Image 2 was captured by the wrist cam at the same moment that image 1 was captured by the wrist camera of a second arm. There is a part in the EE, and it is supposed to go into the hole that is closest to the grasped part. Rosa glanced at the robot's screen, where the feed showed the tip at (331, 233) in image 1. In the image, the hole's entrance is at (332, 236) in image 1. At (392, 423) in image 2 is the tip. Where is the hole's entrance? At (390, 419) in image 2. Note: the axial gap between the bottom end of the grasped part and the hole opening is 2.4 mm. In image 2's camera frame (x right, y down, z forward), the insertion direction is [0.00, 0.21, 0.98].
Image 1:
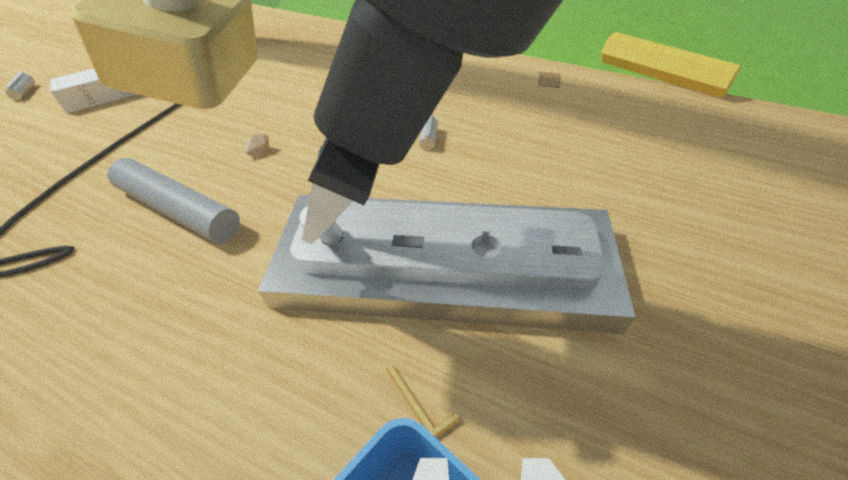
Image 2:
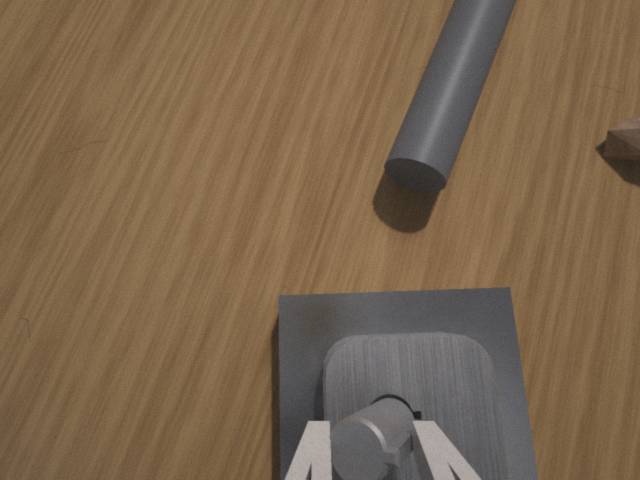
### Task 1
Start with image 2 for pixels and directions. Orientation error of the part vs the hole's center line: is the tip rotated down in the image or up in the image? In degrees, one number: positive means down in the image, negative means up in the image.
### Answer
4
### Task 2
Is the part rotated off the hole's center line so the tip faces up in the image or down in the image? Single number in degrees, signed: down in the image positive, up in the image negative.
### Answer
4
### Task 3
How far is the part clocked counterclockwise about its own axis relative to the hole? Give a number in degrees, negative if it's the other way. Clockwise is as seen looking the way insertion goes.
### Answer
-2
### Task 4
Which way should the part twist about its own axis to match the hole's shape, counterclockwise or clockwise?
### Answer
counterclockwise
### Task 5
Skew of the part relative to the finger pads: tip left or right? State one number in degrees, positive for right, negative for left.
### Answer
25
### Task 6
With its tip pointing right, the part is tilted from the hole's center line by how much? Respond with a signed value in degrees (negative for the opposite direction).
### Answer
25
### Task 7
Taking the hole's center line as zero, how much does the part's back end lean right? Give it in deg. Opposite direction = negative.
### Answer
-25
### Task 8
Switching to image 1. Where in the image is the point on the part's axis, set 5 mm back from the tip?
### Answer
(328, 231)
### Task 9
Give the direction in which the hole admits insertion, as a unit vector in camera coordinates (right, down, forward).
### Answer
[0.03, 0.66, 0.75]
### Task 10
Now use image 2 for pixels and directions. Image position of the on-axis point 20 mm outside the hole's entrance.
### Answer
(409, 448)
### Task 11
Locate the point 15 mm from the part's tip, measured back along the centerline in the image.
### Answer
(375, 436)
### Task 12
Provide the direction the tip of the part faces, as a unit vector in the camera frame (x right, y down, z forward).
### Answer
[0.42, 0.26, 0.87]
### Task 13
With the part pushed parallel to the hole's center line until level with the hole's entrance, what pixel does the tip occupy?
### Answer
(390, 420)
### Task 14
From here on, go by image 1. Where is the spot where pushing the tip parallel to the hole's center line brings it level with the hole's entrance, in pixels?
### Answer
(332, 236)
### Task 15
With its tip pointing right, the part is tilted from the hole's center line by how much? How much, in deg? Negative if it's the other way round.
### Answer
15
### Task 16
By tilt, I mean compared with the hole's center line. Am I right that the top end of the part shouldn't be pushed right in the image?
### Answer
No
